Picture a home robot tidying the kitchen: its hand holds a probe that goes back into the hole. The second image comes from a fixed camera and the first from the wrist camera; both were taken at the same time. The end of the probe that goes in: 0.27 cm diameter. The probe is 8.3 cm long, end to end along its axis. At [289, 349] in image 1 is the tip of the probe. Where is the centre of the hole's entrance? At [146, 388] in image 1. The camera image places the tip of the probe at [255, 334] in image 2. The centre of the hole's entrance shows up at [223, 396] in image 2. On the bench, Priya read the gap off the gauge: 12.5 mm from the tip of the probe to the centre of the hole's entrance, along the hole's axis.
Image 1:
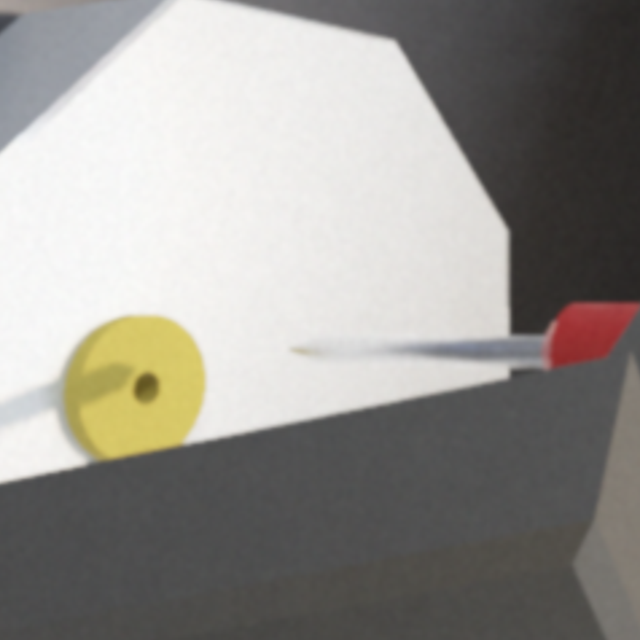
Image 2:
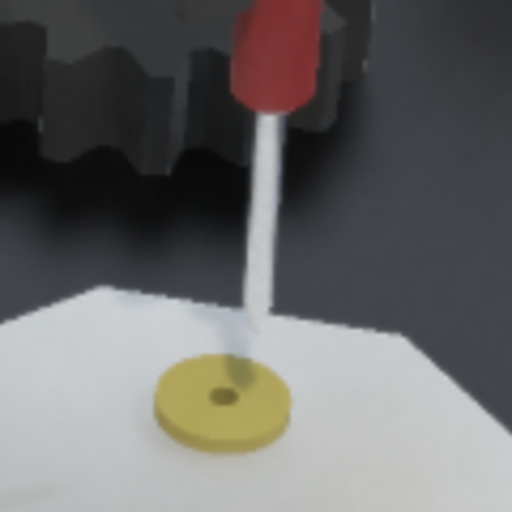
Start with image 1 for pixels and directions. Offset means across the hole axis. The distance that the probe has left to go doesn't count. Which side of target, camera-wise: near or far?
Far.
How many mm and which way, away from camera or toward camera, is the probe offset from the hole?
5 mm away from the camera.
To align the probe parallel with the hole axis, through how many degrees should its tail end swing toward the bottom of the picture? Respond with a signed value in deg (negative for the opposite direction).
-1
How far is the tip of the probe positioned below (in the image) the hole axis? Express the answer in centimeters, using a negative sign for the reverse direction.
-0.4
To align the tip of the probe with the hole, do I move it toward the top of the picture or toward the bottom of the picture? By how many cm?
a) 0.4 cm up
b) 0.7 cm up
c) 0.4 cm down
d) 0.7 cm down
c
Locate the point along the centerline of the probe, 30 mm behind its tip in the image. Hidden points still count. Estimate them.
[565, 352]
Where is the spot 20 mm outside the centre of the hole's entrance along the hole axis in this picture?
[313, 387]
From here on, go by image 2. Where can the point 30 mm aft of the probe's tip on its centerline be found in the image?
[272, 94]
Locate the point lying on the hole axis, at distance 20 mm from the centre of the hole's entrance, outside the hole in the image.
[238, 241]
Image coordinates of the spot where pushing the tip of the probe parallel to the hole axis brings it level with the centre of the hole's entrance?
[245, 431]
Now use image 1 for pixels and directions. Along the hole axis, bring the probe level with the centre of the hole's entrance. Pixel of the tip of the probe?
[189, 350]
